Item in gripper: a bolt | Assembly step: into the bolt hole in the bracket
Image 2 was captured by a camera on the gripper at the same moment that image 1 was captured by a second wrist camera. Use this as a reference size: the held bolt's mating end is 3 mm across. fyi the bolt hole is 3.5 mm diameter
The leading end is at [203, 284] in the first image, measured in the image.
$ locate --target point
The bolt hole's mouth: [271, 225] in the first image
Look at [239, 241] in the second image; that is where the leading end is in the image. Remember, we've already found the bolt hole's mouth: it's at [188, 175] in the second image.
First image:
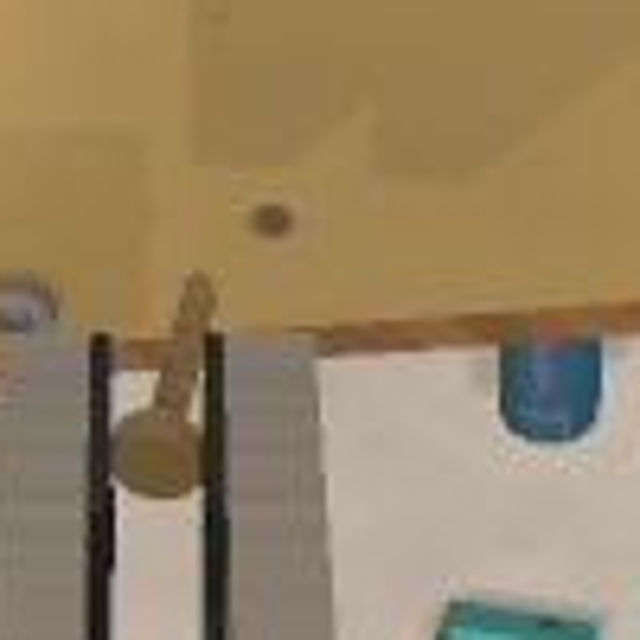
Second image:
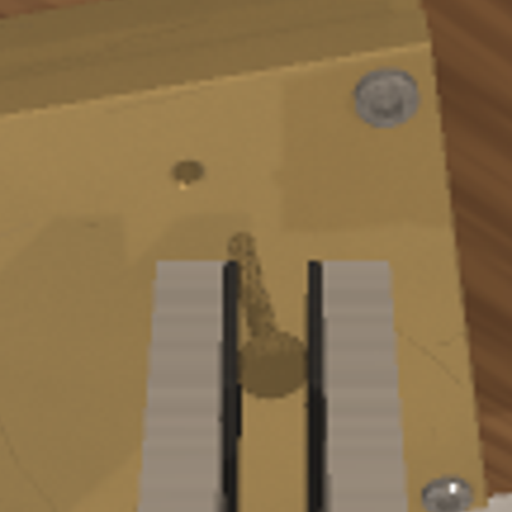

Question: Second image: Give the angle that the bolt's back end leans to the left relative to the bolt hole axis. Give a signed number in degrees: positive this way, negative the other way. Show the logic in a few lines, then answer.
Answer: Leading end at [239, 241]
20 mm back along its center line: [275, 375]
If it were straight, that would be at [248, 378]
The difference has a component of 26.8 px to the right
At about 10.01 px/mm, that's 26.8 / 10.01 = 2.7 mm
Its back end leans asin(2.7 / 20) = 8° that way, so its leading end points to the left
=> -8

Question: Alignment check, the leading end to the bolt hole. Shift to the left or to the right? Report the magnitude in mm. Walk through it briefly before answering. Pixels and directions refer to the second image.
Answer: Leading end at [239, 241], bolt hole at [188, 175]
Gap along the axis ≈ 9.3 mm
Pushed straight in, it lands at [235, 184]
Its miss has a component of 46.5 px to the right
Scale that way ≈ 8.9 px/mm
Offset = 46.5 / 8.9 = 5.2 mm
=> Left, 5.2 mm

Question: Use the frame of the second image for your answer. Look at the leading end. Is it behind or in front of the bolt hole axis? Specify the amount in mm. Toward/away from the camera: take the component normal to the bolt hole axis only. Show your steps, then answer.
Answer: The second image: leading end at [239, 241], bolt hole at [188, 175]
The first image: leading end at [203, 284], bolt hole at [271, 225]
Let g be the gap along the axis, d the offset away from the second image's camera, and s the offset to the right in the second image
s ≈ 5.2 mm
In the second image it looks 7.4 mm out along the axis: 0.66 g + 0.76 d - 0.02 s = 7.4
In the first image it looks 4.9 mm out along the axis: 0.66 g - 0.75 d = 4.9
Solving: g = 9.4 mm, d = 1.7 mm
=> Behind, 1.7 mm
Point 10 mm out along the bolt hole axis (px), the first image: [268, 308]
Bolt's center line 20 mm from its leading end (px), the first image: [154, 468]
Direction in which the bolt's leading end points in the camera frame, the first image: [0.20, -0.69, 0.70]
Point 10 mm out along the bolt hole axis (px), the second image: [190, 236]
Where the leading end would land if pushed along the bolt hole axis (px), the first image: [208, 207]

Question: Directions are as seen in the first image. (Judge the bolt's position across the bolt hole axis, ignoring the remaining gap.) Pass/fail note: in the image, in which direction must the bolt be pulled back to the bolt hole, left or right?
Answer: Right
